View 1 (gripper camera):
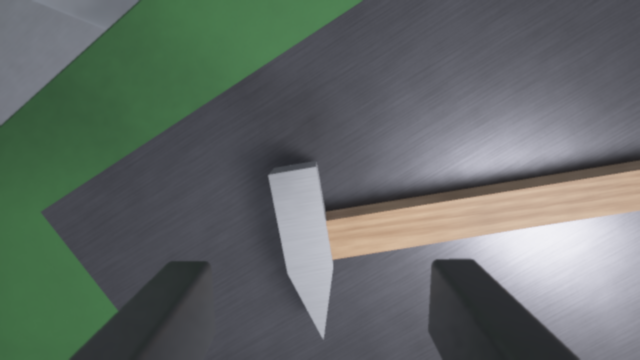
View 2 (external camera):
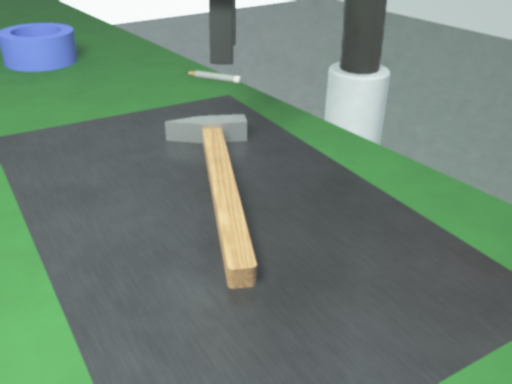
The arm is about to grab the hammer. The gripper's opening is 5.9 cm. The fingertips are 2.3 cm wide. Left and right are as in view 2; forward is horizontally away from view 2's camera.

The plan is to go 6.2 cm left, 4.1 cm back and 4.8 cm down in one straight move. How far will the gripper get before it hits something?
All the way
